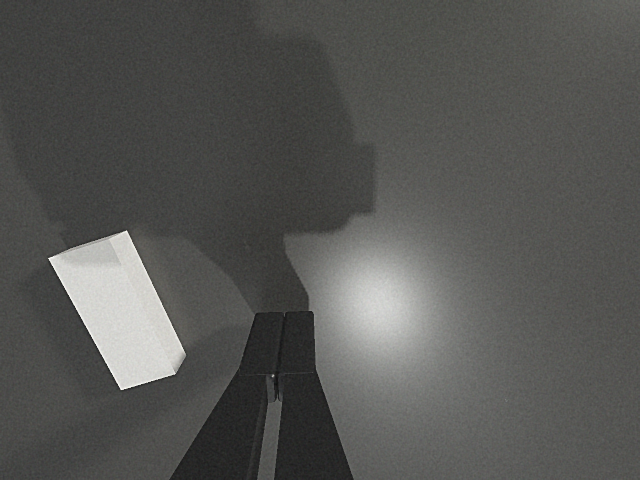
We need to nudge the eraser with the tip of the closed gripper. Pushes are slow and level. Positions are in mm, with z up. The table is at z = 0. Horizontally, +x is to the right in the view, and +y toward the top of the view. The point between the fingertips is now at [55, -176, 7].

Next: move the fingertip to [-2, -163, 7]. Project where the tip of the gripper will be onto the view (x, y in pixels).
[123, 291]

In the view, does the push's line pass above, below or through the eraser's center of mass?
Above it

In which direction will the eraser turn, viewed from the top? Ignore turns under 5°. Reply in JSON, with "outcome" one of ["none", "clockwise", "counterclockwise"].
{"outcome": "counterclockwise"}
